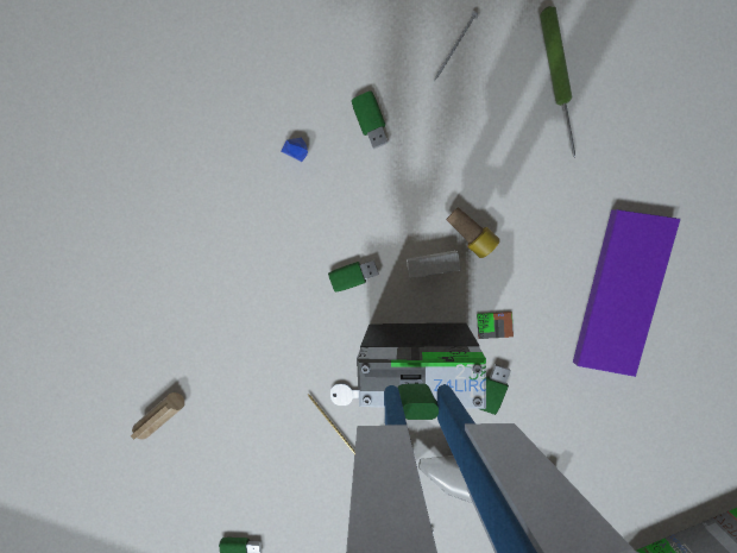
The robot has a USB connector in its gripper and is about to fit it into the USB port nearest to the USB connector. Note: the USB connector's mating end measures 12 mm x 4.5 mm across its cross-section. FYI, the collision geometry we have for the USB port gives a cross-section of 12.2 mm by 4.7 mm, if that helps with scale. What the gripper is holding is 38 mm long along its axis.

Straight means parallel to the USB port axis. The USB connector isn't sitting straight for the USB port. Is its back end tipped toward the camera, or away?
Toward
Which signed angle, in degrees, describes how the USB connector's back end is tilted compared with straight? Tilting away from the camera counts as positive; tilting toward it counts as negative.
-7.5°
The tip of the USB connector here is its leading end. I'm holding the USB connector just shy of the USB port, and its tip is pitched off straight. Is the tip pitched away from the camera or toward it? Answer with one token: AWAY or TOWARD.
AWAY
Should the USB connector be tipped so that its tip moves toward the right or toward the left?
Its tip should move toward the right.
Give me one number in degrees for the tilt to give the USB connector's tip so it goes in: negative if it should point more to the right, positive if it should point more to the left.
-6.5°
